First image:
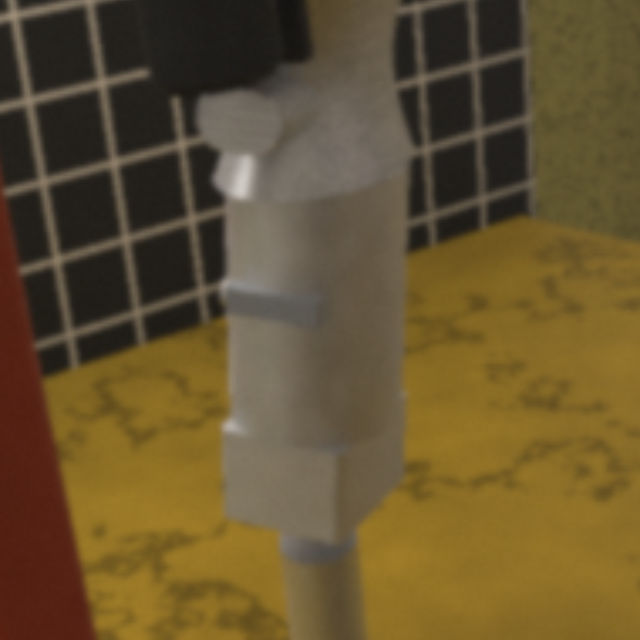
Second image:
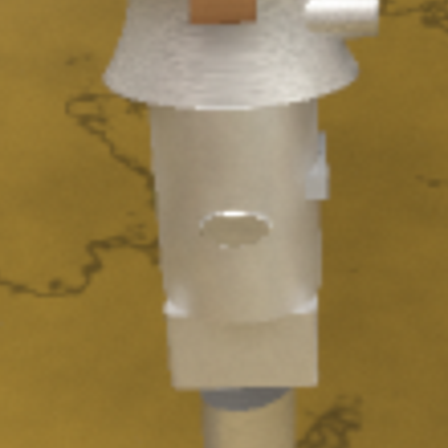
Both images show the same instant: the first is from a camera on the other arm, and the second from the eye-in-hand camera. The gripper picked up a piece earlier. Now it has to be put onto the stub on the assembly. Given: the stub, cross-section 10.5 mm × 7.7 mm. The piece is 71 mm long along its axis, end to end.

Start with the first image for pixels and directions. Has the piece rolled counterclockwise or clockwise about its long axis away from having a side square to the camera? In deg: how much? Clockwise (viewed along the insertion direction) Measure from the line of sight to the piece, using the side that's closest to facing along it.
Clockwise, 26°

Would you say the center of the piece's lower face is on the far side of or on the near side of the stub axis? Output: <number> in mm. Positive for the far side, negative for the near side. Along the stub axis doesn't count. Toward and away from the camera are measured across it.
0.0

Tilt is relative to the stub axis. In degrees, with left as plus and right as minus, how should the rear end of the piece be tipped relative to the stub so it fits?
+6°

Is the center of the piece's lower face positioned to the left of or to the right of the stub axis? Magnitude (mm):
Right, 0.2 mm

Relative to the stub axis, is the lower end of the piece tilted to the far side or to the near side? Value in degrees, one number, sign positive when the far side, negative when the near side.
1

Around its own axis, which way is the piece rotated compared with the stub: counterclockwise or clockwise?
Clockwise

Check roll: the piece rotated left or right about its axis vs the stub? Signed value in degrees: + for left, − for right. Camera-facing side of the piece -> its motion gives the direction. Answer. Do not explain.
24
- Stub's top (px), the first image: [318, 537]
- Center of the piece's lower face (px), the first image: [315, 498]
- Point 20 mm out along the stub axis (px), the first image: [297, 346]
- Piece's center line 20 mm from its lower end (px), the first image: [316, 303]
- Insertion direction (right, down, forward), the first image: [0.12, 0.91, 0.39]
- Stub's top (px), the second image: [247, 383]
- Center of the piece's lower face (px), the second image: [246, 352]
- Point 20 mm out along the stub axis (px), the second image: [244, 236]
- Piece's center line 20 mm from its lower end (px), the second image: [237, 189]
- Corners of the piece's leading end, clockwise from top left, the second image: [178, 319], [317, 316], [319, 388], [170, 391]
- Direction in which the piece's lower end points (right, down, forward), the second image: [0.04, 0.90, 0.44]
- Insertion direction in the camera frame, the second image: [0.01, 0.85, 0.53]
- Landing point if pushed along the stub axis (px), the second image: [247, 382]
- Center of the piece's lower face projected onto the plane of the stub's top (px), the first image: [319, 537]
